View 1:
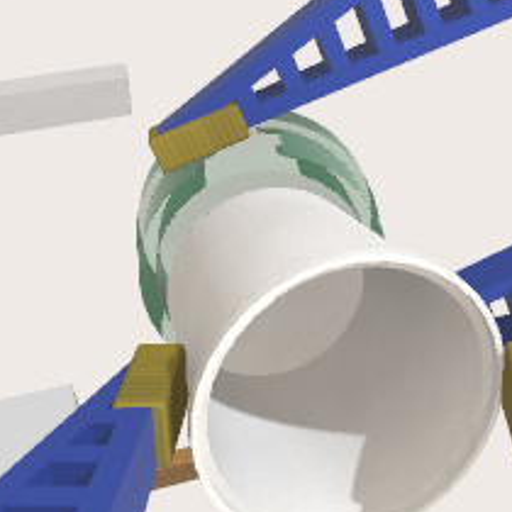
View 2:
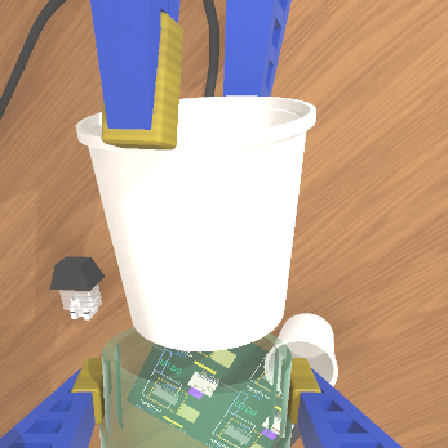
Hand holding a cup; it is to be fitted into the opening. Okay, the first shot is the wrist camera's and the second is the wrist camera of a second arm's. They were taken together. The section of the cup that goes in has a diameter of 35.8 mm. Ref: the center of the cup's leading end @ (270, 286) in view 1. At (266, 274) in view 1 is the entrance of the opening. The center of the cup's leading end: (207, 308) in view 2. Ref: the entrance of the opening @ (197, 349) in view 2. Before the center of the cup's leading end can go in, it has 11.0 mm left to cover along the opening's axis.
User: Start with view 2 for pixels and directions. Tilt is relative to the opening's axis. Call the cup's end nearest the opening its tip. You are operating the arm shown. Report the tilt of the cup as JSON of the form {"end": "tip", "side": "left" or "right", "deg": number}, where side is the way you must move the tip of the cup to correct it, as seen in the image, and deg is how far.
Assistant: {"end": "tip", "side": "left", "deg": 5}
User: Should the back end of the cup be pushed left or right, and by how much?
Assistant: Right, 5°
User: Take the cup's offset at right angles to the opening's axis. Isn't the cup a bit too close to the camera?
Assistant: Yes
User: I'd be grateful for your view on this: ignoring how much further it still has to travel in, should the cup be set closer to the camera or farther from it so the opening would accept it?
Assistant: farther
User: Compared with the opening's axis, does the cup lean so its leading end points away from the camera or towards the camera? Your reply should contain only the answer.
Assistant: Away
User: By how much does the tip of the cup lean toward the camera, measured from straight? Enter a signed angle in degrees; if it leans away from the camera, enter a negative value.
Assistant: -11°
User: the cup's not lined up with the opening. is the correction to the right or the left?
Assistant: to the left
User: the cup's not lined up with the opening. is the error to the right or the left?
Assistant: to the right
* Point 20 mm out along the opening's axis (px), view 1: (274, 321)
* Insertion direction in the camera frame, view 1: [-0.16, -0.41, 0.90]
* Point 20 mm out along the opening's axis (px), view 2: (198, 270)
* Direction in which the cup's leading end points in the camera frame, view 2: [0.07, 0.85, 0.53]
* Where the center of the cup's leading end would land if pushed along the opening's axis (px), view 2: (206, 351)
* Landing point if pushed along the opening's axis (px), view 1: (266, 262)
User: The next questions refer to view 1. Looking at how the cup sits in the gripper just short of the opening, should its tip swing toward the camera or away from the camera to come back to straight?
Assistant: Its tip should swing 2° away from the camera.
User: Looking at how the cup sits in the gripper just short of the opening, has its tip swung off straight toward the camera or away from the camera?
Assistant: Its tip has swung 2° toward the camera.
